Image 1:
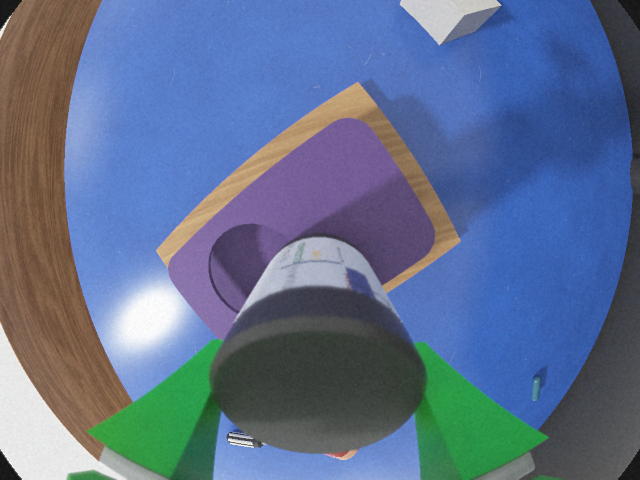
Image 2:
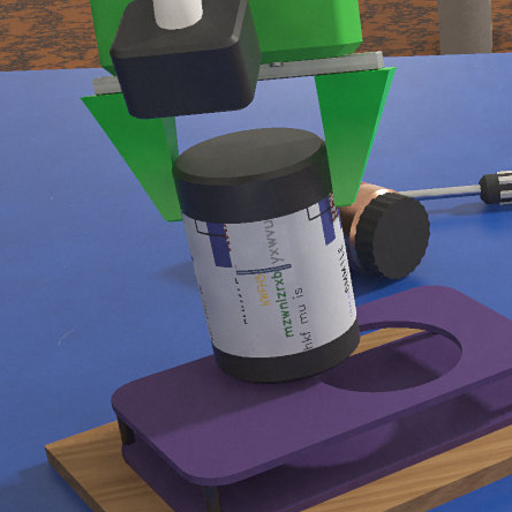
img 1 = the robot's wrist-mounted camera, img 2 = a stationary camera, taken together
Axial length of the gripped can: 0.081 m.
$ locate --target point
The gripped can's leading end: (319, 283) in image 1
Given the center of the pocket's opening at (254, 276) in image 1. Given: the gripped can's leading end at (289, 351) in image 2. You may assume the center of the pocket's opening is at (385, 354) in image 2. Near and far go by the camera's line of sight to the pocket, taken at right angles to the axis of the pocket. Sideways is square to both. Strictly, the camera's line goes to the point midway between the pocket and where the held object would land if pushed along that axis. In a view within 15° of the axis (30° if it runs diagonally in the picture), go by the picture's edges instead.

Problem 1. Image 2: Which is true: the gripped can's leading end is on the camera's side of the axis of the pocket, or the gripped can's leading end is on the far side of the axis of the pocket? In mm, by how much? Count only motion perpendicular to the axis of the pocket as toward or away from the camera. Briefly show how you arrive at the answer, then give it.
Image 2: leading end at (289, 351), pocket at (385, 354)
Image 1: leading end at (319, 283), pocket at (254, 276)
Let g be the gap along the axis, d the offset away from image 2's camera, and s the offset to the right in image 2
s ≈ -36.4 mm
In image 2 it looks 4.9 mm out along the axis: 0.89 g + 0.45 d + 0.02 s = 4.9
In image 1 it looks 28.9 mm across the axis (right is positive): 0.77 d - 0.64 s = 28.9
Solving: g = 2.6 mm, d = 7.3 mm
Final answer: 7.3 mm to the far side

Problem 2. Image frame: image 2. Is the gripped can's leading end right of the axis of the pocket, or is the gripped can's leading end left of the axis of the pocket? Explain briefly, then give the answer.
Leading end at (289, 351), pocket at (385, 354)
Gap along the axis ≈ 2.5 mm
Pushed straight in, it lands at (289, 356)
Its miss has a component of 94.7 px left
Scale that way ≈ 2.6 px/mm
Offset = 94.7 / 2.6 = 36.4 mm
Final answer: left

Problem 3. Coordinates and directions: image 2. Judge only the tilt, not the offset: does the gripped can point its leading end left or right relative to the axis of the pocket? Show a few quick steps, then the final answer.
Leading end at (289, 351)
50 mm back along its center line: (265, 231)
If it were straight, that would be at (272, 231)
The difference has a component of 7.6 px left
At about 2.75 px/mm, that's 7.6 / 2.75 = 2.8 mm
Its back end leans asin(2.8 / 50) = 3° that way, so its leading end points right
Final answer: right
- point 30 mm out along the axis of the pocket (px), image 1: (234, 300)
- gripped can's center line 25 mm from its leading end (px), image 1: (319, 305)
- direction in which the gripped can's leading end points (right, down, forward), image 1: [0.00, -0.23, 0.97]
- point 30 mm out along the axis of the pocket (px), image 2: (378, 284)
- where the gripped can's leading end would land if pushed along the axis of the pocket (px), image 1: (319, 281)

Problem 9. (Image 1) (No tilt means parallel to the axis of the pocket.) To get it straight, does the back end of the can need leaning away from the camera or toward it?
Away from the camera

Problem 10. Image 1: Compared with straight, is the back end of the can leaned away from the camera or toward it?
Toward the camera

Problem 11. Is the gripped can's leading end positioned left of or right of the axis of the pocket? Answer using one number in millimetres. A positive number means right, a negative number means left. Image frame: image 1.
33.8

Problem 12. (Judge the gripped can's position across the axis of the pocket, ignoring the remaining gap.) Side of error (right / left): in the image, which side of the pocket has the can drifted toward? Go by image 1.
Right
